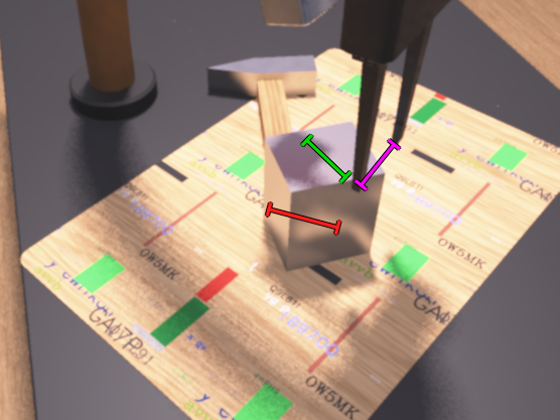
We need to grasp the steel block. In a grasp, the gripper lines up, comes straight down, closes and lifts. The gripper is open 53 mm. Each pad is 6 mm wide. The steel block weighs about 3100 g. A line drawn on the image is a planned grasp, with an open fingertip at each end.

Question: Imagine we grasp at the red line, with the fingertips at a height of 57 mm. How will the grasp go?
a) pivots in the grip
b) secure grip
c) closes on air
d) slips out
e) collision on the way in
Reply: d
